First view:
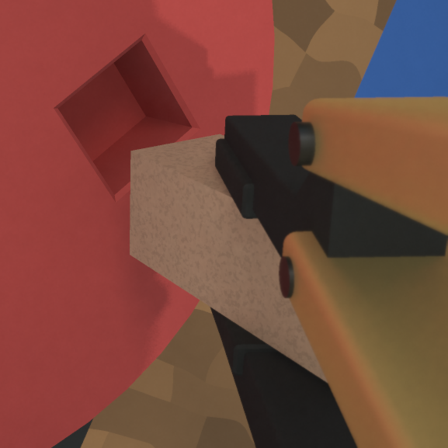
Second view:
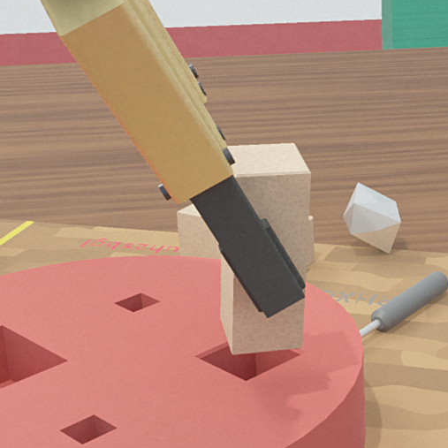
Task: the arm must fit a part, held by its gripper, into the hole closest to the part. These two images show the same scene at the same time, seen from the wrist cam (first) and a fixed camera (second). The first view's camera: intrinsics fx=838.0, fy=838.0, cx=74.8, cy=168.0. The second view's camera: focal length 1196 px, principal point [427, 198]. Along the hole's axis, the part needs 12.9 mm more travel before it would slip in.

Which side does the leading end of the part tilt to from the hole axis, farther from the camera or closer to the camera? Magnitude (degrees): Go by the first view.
closer, 5.8 degrees

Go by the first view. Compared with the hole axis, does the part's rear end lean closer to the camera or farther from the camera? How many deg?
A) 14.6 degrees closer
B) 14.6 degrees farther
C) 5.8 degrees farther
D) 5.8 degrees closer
C

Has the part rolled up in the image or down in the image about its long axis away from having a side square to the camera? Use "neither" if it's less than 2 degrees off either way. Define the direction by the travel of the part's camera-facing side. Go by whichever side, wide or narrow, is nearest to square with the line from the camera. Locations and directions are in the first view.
down

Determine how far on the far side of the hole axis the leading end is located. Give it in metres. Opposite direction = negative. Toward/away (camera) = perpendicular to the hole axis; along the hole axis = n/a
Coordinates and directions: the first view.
0.007

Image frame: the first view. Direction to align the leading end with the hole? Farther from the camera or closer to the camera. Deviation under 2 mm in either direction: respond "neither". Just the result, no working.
closer

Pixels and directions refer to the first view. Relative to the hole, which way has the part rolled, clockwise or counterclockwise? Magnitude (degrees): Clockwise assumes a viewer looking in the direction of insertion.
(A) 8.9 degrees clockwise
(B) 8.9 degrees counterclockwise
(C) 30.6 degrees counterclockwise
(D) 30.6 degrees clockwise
D

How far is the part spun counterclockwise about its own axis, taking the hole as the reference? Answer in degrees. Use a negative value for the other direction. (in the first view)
-30.6

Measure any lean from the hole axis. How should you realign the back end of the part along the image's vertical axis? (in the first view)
Tilt it up

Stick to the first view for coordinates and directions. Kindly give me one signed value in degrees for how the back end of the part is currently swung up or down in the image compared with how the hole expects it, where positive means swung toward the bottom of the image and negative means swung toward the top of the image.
+4.2°

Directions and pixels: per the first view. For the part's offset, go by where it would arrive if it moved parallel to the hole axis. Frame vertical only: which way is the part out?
Toward the bottom

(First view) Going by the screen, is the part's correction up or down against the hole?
The correction is up on the screen.
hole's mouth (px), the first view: [130, 118]
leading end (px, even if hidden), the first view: [173, 192]
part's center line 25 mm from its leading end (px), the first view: [260, 236]
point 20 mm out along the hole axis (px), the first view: [184, 132]
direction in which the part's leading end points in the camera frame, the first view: [-0.50, -0.27, 0.82]
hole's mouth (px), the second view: [250, 354]
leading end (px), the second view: [260, 334]
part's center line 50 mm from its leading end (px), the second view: [265, 182]
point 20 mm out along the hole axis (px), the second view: [246, 295]
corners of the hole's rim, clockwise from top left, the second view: [198, 356], [254, 331], [302, 352], [246, 379]
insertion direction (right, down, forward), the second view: [0.01, 0.94, 0.34]
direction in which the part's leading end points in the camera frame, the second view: [-0.08, 0.90, 0.42]
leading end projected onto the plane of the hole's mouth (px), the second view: [263, 372]
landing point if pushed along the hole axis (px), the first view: [139, 180]
